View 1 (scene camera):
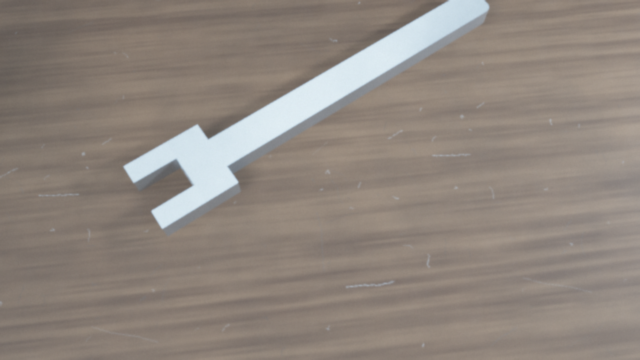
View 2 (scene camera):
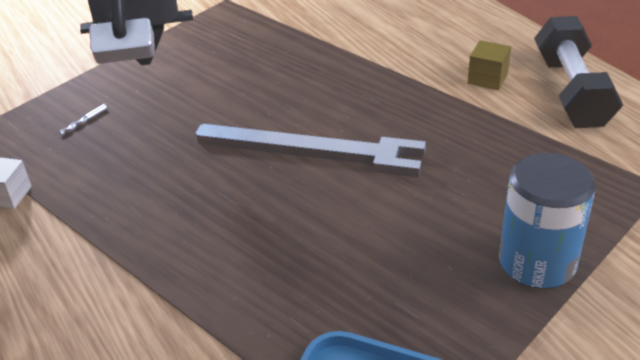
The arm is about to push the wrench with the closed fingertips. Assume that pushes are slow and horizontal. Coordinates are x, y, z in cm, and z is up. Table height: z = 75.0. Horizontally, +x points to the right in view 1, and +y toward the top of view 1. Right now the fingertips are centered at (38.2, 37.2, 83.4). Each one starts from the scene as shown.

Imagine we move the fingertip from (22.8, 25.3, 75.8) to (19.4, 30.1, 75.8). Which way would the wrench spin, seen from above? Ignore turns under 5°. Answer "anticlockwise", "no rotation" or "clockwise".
anticlockwise

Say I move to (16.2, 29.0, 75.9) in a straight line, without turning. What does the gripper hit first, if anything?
Nothing

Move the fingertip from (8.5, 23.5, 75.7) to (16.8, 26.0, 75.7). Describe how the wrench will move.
It slides along with almost no turn.

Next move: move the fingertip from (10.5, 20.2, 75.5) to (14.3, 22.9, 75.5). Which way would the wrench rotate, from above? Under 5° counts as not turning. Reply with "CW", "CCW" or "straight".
straight

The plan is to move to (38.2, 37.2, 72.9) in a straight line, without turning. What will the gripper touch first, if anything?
The table

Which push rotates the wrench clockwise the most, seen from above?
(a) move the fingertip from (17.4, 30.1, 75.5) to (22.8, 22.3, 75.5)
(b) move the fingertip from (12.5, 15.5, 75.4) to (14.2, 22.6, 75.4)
(b)
